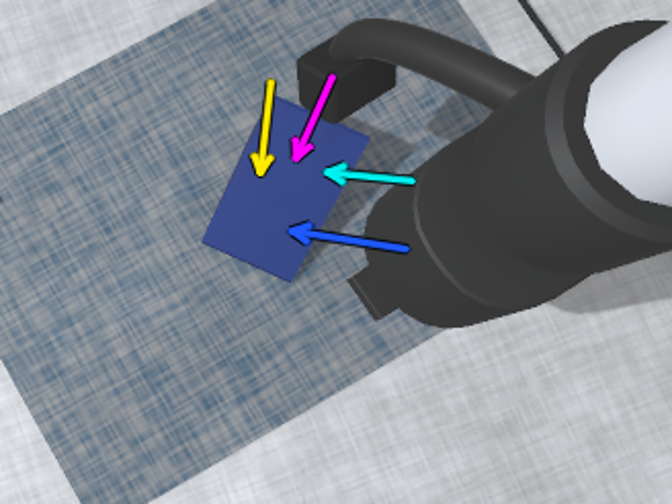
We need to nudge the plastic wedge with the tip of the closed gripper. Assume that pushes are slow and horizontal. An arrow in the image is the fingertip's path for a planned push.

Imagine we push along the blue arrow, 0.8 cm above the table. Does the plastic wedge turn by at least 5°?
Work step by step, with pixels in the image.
The push goes from (406, 249) to (292, 230).
In the image, it goes mostly left.
The center of mass is at (286, 178). Projected to the push's height, it's at (283, 182).
The push's line passes below the center of mass.
Pushing left, below the center of mass, turns it clockwise.
Answer: Yes
